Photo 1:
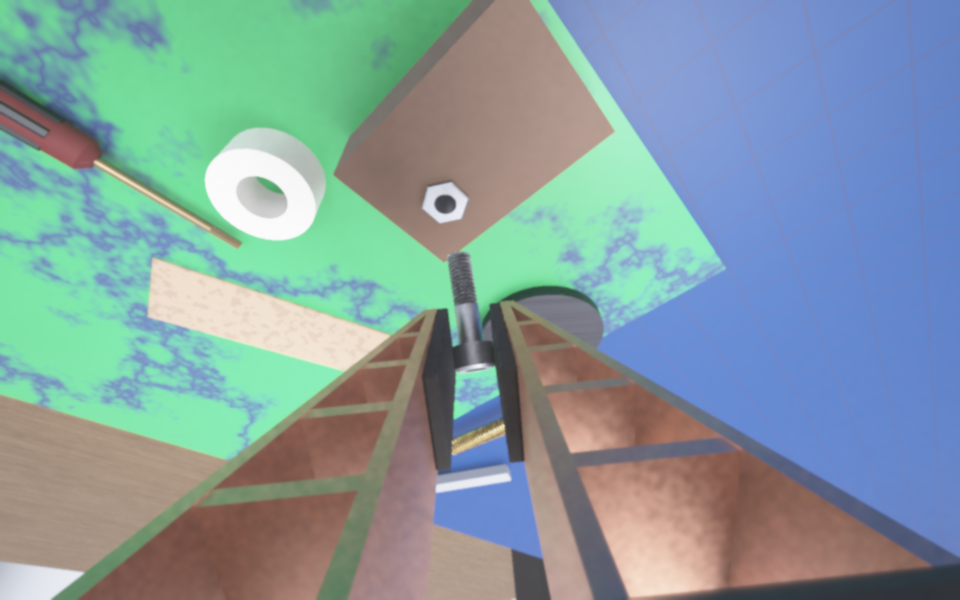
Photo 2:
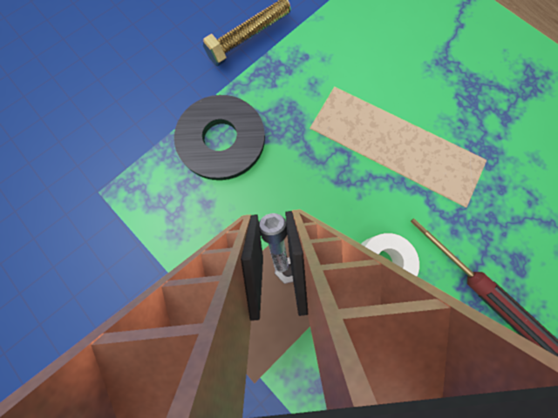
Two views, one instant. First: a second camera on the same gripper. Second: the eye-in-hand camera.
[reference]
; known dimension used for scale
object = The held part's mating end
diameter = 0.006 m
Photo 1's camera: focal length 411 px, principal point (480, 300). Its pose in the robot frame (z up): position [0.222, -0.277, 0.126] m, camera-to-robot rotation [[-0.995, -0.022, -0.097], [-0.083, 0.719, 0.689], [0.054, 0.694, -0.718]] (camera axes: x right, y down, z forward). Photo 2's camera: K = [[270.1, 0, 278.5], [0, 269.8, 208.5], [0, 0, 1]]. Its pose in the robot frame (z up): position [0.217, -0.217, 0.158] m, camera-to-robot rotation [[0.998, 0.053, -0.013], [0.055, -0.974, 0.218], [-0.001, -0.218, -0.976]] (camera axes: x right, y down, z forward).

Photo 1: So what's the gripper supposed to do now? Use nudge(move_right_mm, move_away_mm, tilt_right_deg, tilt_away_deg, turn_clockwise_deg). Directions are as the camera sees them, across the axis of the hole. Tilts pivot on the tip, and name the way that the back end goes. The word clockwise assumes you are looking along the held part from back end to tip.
nudge(-3.3, -1.7, -7, -30, 0)
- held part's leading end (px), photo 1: (458, 255)
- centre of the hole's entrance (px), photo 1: (445, 204)
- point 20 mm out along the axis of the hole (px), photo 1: (444, 248)
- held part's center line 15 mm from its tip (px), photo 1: (467, 315)
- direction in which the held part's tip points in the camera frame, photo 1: [-0.15, -0.95, 0.27]
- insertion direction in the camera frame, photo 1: [-0.05, -0.69, 0.72]
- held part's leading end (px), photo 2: (281, 265)
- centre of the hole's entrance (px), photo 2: (288, 270)
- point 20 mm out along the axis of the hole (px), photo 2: (289, 270)
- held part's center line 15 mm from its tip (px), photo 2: (276, 244)
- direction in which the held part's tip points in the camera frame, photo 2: [0.12, 0.67, 0.73]
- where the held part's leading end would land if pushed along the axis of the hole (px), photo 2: (281, 266)
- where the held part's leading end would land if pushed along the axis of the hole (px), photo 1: (457, 210)

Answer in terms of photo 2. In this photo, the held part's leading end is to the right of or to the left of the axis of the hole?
left

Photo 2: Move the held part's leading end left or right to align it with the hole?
right

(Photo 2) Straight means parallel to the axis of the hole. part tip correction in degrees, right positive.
-7

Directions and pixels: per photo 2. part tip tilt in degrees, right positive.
7
